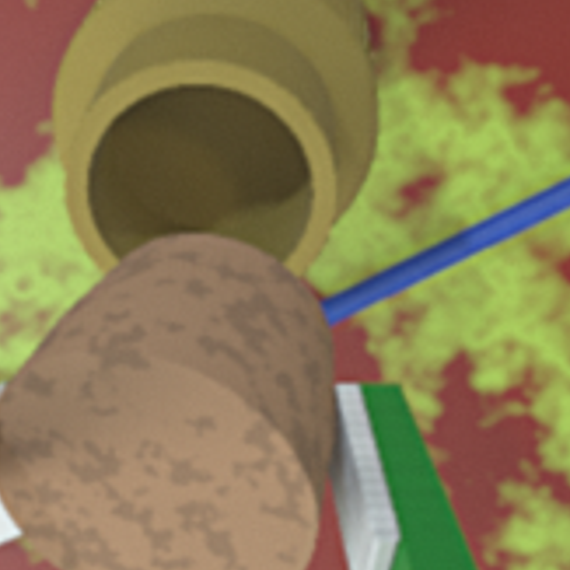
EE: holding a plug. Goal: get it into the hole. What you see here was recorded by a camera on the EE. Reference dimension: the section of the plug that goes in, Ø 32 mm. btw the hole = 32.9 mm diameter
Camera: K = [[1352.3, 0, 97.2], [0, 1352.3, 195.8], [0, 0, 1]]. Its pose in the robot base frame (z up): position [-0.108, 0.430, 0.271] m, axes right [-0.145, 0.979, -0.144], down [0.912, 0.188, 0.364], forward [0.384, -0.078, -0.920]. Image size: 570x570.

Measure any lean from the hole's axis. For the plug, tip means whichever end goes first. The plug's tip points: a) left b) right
b
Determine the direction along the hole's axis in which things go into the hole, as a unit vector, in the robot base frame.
[0.00, 0.00, -1.00]
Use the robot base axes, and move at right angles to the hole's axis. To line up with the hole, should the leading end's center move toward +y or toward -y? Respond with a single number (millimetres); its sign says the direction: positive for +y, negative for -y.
-5.0
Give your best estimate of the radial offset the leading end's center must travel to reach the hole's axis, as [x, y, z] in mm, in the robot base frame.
[1.9, -5.0, 0.0]
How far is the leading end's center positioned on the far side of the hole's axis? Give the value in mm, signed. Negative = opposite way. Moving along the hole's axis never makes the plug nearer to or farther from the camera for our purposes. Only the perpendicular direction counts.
-1.8
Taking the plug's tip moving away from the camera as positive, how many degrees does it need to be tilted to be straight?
12°
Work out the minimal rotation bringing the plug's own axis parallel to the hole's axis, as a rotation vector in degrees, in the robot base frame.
[-10, -12, 0]
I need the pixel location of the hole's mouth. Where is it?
(198, 192)
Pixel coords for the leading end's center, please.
(214, 335)
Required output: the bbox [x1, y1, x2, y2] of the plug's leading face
[102, 234, 333, 429]
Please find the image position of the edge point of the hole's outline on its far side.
(182, 293)
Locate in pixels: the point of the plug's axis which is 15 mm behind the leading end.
(175, 421)
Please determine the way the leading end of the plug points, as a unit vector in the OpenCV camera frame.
[0.33, -0.51, 0.79]
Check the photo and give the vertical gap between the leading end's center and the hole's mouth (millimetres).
46.5 mm
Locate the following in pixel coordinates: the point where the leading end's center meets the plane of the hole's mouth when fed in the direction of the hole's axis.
(235, 187)
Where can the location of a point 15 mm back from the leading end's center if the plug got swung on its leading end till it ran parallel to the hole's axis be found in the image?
(204, 403)
